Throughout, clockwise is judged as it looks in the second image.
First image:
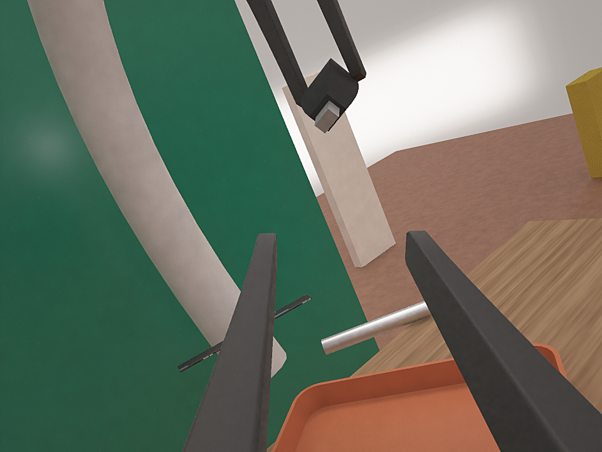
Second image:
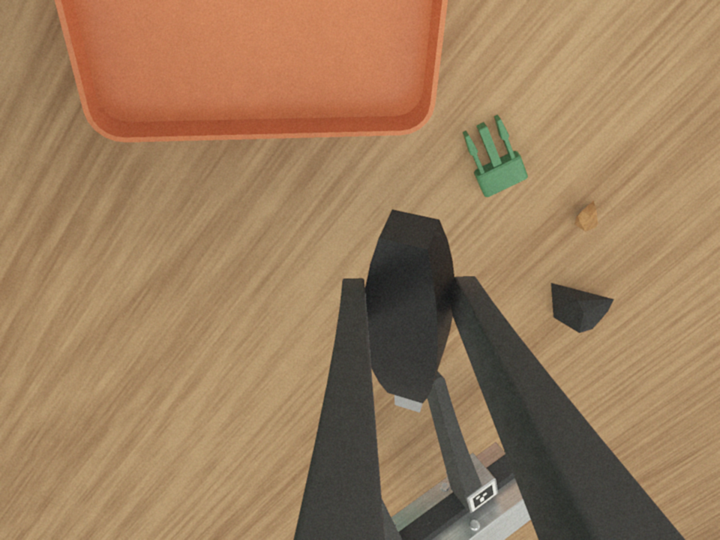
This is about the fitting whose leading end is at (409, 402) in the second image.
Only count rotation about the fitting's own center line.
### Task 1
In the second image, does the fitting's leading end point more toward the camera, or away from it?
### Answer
away
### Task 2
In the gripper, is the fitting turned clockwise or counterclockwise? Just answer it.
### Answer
clockwise
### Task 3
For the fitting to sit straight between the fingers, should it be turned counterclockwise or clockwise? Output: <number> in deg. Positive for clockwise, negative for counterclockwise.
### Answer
-21.8
